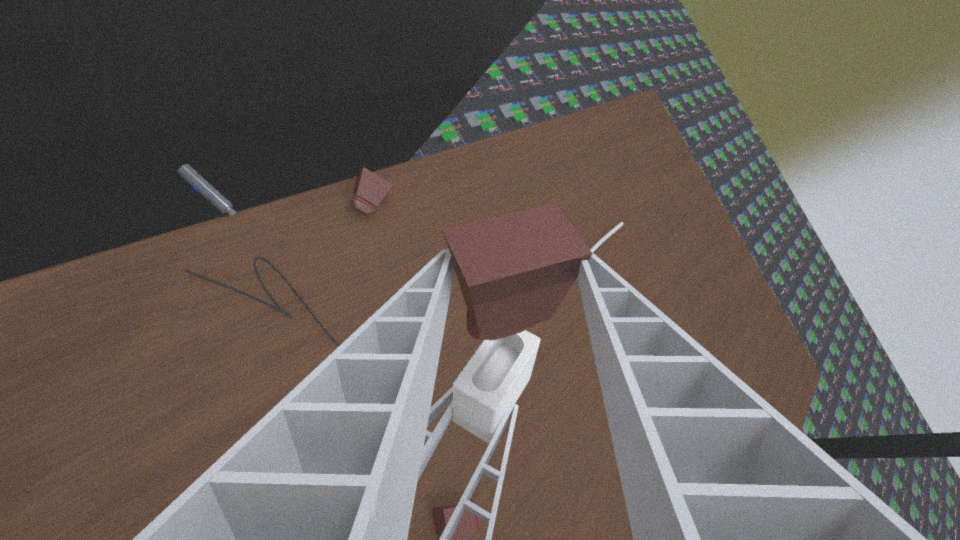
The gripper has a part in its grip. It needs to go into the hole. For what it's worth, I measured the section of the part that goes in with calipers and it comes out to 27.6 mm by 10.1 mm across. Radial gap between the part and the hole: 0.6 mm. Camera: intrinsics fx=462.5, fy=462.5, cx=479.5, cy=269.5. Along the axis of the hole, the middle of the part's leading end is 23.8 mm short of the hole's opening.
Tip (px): [505, 330]
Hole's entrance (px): [498, 360]
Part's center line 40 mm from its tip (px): [515, 248]
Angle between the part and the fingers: 70°
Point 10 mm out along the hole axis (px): [500, 346]
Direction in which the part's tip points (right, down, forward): [-0.03, 0.66, 0.75]
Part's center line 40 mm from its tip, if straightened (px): [518, 250]
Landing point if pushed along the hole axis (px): [499, 365]
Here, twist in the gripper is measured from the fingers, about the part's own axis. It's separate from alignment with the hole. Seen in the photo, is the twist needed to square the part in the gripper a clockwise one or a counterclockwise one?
It's a clockwise twist.
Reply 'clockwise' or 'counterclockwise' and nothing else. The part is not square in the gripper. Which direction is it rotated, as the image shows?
counterclockwise
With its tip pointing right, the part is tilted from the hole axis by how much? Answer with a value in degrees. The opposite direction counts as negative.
1
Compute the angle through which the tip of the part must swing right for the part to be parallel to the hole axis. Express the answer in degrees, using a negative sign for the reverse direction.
-1
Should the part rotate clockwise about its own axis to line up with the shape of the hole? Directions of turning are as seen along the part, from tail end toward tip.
No
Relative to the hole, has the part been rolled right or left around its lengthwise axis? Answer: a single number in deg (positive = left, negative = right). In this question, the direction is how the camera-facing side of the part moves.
38
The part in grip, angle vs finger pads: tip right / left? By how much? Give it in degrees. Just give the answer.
Left, 5°
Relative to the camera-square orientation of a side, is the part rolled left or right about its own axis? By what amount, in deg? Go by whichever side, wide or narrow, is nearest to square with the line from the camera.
Right, 28°
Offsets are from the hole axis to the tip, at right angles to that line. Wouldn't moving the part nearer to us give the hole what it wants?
No
